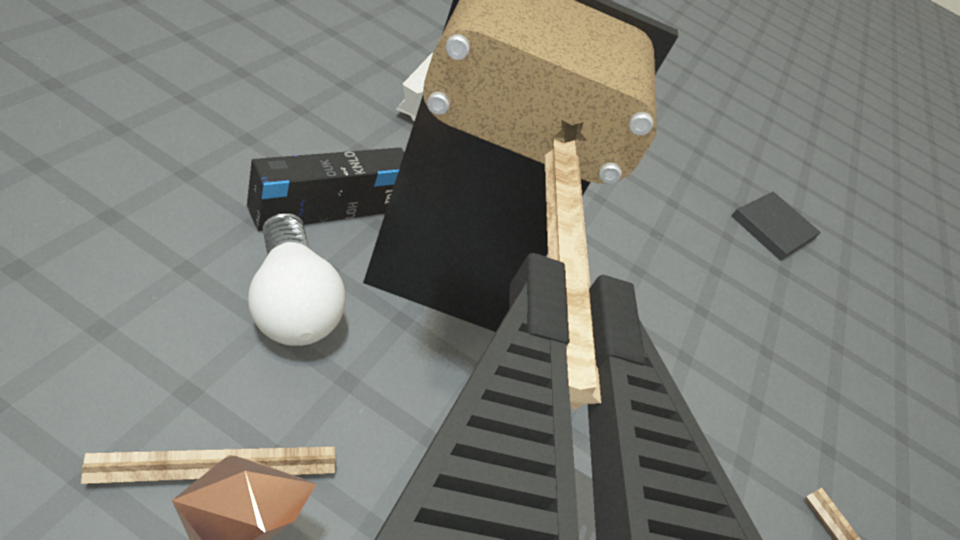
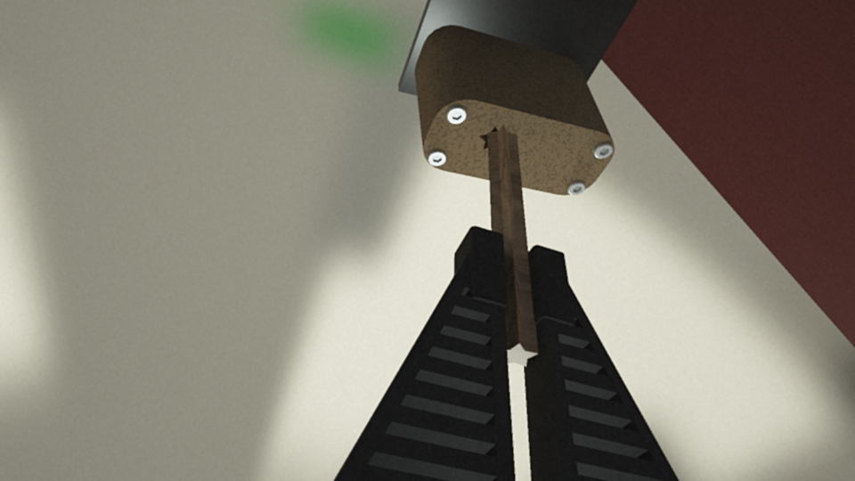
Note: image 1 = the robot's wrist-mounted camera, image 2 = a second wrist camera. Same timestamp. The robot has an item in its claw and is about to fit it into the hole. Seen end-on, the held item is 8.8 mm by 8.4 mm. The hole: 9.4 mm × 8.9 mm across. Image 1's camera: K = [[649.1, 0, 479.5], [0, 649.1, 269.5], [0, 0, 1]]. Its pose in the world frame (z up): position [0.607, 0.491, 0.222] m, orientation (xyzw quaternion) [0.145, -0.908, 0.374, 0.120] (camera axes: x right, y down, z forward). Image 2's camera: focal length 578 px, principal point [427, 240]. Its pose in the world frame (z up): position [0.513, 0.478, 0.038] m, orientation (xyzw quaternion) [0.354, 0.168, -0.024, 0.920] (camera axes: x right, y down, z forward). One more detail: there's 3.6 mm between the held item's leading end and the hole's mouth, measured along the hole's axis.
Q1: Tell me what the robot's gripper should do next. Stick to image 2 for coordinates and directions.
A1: Tilt the item's rear end 6° to the right and 4° further from the camera, pivoting on its tip. Shift the item 2 mm to the left and 3 mm further from the camera. Then push it straight in.
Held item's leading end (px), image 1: [562, 151]
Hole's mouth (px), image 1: [570, 134]
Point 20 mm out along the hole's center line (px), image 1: [564, 177]
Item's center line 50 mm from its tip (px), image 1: [571, 291]
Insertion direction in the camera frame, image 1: [0.17, -0.68, 0.71]
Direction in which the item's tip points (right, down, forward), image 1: [0.05, -0.72, 0.69]
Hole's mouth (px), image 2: [493, 139]
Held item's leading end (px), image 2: [501, 137]
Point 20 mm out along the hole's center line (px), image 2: [504, 183]
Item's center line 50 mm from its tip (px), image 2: [509, 262]
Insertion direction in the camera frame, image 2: [-0.08, -0.75, 0.66]
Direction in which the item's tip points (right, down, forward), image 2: [0.05, -0.72, 0.69]
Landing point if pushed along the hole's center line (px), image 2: [499, 130]
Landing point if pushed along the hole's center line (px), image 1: [563, 144]
